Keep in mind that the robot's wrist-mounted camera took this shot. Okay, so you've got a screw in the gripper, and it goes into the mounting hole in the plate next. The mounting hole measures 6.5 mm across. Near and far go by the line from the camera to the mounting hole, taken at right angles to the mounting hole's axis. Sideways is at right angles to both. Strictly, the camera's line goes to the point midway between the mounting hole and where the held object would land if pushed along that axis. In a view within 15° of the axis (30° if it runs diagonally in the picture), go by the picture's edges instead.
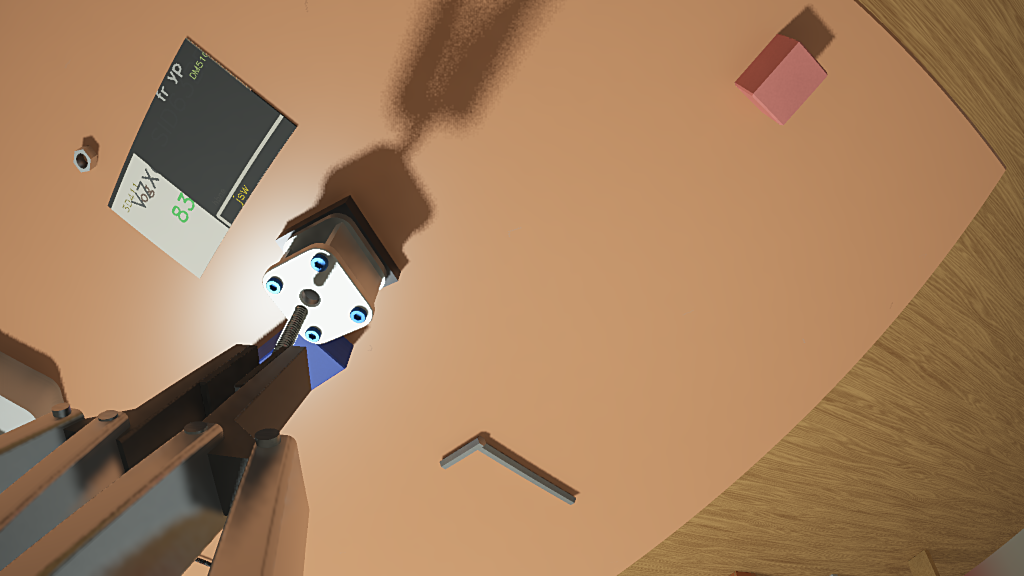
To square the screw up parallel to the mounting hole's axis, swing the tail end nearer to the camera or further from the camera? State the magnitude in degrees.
0 degrees

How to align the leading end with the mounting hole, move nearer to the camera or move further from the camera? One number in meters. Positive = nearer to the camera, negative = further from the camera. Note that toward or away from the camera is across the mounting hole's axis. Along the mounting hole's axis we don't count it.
0.000

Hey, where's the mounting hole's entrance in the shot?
[309, 298]

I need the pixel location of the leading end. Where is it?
[301, 310]

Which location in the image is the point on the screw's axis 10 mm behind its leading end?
[292, 329]

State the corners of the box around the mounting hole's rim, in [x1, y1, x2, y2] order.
[300, 290, 318, 305]

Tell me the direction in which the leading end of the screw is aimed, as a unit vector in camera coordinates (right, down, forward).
[-0.01, -0.56, 0.83]

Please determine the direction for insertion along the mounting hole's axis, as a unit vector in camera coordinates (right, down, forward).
[0.00, -0.56, 0.83]

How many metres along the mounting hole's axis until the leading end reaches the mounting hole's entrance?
0.008 m

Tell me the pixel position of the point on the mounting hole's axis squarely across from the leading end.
[302, 311]

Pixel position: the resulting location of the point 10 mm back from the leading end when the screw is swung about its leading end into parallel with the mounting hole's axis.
[292, 329]

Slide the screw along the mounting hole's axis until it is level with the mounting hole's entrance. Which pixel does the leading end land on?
[308, 296]
